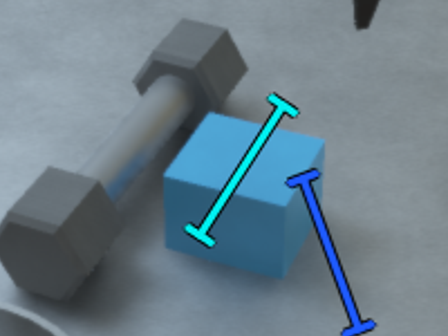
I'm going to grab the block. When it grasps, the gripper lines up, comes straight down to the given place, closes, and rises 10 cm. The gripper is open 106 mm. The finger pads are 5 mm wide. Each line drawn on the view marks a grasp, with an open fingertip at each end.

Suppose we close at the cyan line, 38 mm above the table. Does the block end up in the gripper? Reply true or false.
true
